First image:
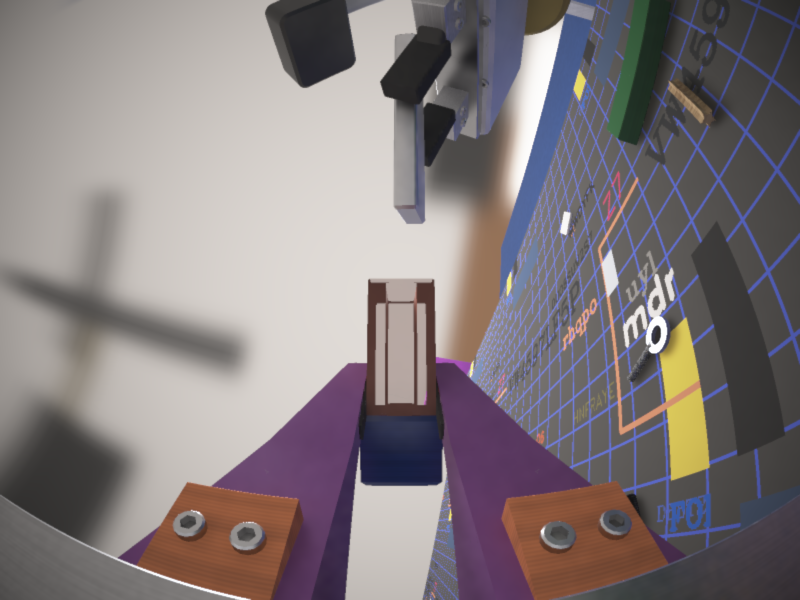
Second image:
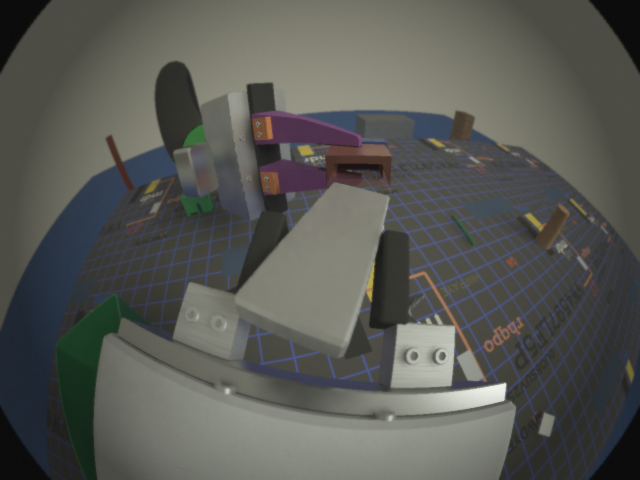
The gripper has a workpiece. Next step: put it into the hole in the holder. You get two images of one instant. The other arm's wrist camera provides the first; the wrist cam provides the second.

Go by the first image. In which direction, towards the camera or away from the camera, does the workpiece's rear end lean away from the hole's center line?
Towards
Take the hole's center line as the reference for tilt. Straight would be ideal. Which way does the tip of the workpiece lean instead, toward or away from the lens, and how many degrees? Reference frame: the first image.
Away from the lens, 12°
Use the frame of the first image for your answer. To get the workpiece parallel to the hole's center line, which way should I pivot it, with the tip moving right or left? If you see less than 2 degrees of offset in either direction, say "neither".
neither
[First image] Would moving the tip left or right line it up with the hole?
Left
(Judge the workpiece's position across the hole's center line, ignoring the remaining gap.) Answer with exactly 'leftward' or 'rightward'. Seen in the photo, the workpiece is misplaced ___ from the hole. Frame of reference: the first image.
rightward
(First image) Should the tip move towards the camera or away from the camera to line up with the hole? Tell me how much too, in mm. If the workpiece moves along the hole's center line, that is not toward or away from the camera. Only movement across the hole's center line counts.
1 mm towards
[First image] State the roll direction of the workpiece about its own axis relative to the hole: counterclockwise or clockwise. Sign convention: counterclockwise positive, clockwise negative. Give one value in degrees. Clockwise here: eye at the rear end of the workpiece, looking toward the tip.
-9
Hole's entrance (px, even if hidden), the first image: (401, 292)
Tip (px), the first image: (410, 217)
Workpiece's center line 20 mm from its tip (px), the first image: (410, 160)
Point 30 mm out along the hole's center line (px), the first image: (400, 204)
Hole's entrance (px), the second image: (358, 171)
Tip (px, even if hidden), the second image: (359, 195)
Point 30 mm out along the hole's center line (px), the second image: (358, 192)
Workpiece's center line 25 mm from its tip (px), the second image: (344, 224)
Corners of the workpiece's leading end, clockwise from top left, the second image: (335, 183), (387, 196), (384, 208), (333, 195)
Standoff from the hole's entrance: 26 mm
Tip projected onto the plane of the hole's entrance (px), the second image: (359, 177)
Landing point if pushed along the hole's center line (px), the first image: (411, 293)
